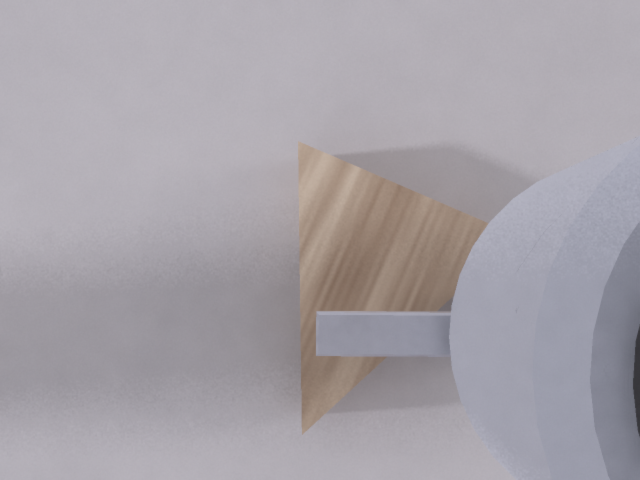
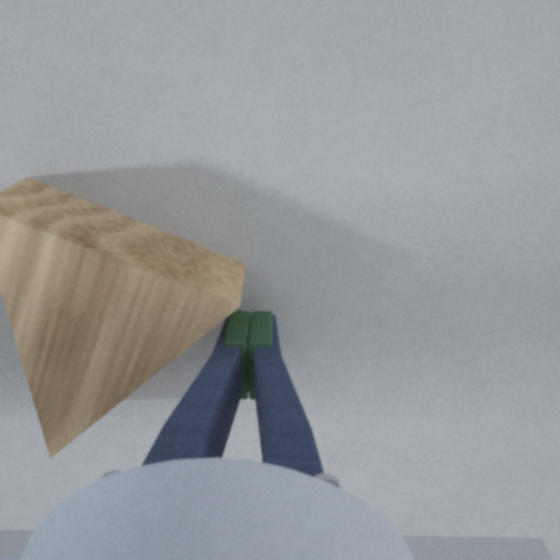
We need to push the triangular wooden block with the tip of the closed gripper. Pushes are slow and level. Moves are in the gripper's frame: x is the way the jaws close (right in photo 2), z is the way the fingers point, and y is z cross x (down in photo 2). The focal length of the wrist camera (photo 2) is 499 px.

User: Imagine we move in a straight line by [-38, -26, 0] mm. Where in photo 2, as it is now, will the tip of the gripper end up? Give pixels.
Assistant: [122, 264]

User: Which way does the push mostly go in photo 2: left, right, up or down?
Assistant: left

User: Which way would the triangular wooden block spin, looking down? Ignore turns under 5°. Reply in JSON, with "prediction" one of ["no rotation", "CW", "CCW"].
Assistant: {"prediction": "CCW"}

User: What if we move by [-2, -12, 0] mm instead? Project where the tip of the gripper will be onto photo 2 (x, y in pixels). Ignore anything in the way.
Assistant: [245, 304]

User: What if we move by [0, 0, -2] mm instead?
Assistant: [251, 340]
